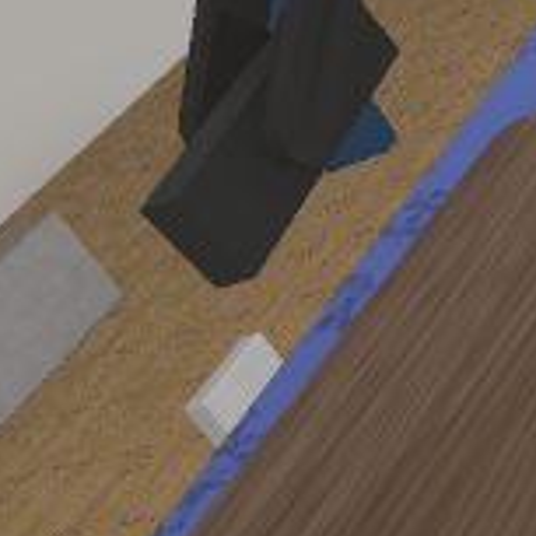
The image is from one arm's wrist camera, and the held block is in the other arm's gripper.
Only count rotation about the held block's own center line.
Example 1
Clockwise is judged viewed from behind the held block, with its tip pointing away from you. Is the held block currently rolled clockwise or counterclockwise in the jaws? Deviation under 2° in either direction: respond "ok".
clockwise
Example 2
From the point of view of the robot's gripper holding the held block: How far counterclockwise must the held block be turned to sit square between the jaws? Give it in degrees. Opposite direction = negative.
16
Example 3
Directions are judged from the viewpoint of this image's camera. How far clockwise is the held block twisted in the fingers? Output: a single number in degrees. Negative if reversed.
-16
